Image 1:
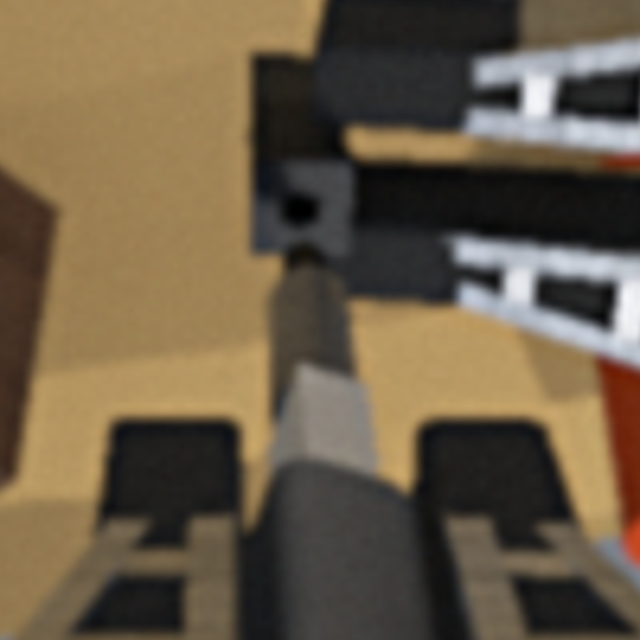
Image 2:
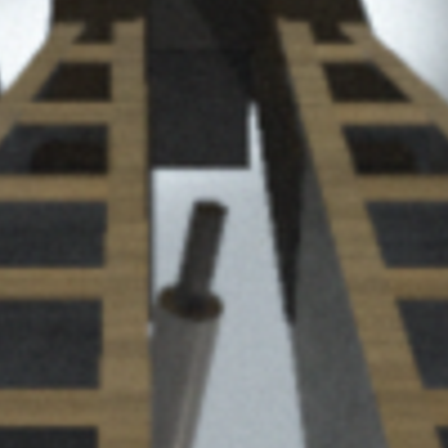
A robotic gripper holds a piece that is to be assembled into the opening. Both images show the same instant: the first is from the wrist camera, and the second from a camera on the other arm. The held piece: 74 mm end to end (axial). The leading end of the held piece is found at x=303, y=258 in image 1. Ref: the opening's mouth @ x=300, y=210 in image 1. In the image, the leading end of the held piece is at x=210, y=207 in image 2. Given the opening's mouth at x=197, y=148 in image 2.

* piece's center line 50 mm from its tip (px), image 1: x=327, y=532
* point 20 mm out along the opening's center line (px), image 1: x=308, y=328
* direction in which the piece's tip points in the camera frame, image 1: [-0.01, -0.41, 0.91]
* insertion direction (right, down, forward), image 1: [-0.01, -0.56, 0.83]
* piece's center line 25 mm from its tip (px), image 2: x=167, y=414
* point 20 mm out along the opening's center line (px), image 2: x=195, y=323
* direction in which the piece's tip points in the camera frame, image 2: [0.16, -0.93, -0.32]
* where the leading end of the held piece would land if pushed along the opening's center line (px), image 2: x=211, y=148
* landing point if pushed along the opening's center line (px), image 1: x=301, y=223

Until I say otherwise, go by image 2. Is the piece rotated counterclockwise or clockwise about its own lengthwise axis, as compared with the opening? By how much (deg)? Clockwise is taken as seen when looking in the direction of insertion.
Unclear from this view: somewhere between 33.0° clockwise and 0.0°. A closer look or another angle would help.

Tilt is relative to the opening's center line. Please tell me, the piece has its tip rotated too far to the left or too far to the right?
Too far to the right.

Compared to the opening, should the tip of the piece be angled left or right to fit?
Left.

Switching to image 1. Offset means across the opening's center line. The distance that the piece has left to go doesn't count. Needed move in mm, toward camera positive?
1.3 mm

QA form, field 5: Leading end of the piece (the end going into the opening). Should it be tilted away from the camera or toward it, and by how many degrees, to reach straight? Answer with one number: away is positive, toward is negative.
-9.4°

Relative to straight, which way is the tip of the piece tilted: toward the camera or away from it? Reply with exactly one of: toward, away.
away
